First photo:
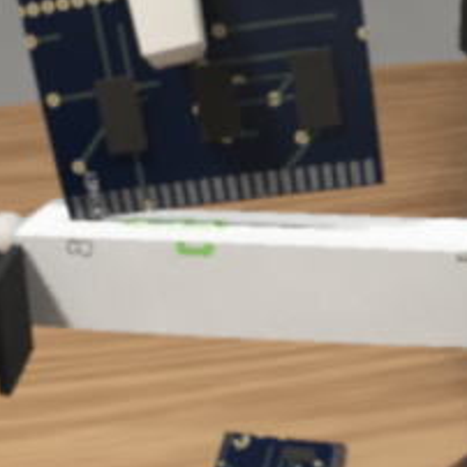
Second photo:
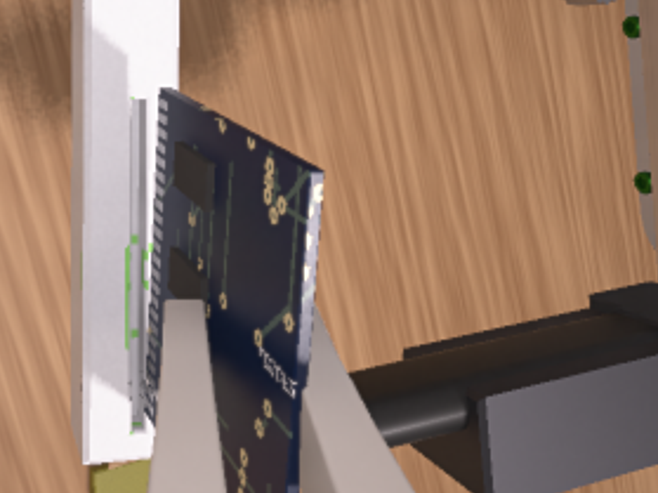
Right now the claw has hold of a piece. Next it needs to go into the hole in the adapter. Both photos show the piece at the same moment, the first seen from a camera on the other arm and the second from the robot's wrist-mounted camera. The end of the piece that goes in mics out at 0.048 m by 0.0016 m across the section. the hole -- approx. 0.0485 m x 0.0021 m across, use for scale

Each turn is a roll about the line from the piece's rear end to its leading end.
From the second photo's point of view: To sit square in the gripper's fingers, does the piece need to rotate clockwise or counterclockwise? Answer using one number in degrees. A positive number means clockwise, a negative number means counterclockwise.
-2.7
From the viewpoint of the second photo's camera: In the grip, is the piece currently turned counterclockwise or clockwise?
Clockwise
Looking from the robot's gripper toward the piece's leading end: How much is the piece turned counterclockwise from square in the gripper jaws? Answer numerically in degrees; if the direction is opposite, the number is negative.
-2.7
